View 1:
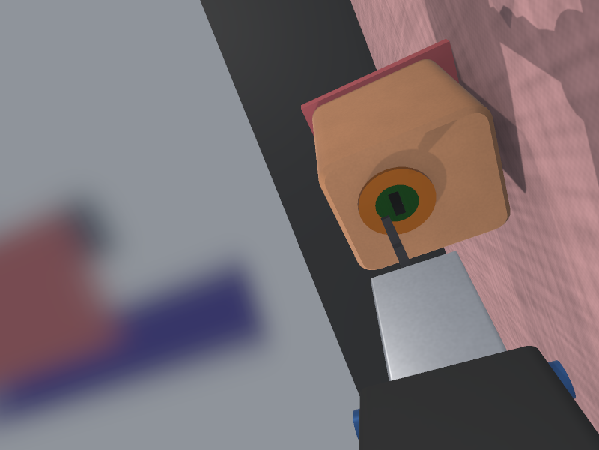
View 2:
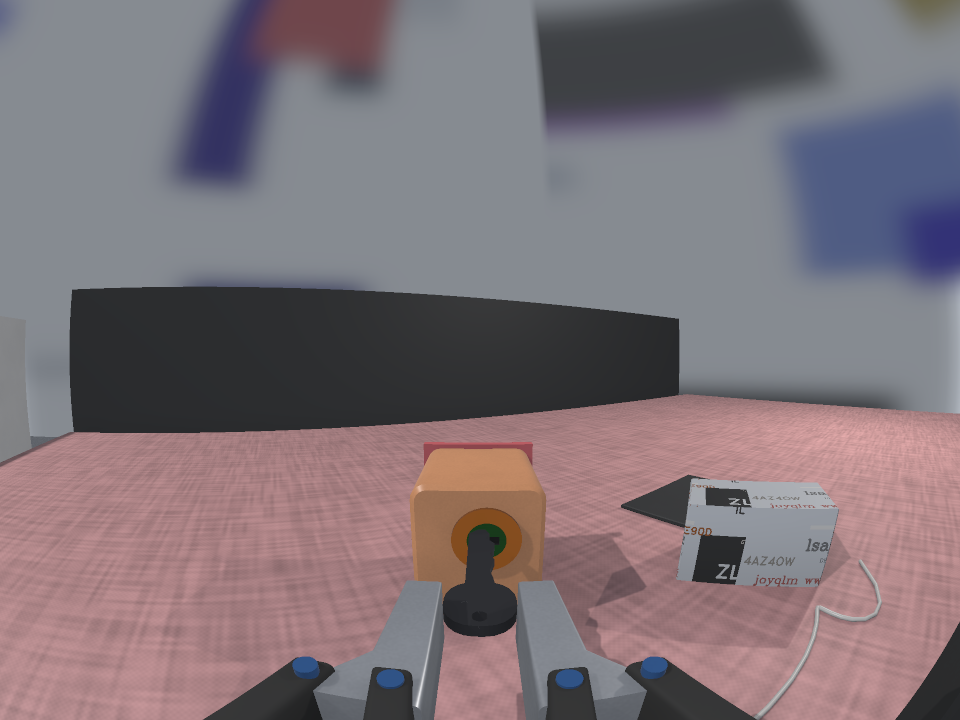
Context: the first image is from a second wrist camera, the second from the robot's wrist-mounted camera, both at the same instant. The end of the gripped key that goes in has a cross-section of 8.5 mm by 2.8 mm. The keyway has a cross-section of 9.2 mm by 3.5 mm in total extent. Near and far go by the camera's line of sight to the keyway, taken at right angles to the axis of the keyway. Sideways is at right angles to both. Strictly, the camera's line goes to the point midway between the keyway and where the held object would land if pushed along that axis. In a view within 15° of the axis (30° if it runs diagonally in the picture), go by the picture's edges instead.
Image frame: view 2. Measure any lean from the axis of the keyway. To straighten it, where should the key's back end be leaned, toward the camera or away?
It should be leaned toward the camera.
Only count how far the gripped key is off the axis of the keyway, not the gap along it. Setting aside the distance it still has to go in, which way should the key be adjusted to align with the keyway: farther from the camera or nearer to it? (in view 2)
Farther
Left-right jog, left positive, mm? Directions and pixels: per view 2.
-1.7 mm
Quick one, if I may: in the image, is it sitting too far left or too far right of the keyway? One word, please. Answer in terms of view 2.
left
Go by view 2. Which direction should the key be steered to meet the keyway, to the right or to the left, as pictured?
It should be steered to the right.
